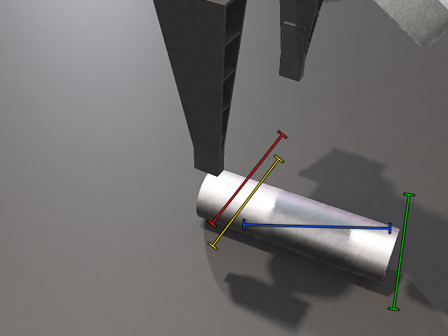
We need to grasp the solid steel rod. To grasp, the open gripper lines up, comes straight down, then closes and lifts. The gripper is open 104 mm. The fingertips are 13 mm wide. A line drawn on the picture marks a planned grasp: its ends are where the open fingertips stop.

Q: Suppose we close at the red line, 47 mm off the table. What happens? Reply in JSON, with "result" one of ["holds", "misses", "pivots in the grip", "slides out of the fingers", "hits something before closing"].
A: {"result": "misses"}
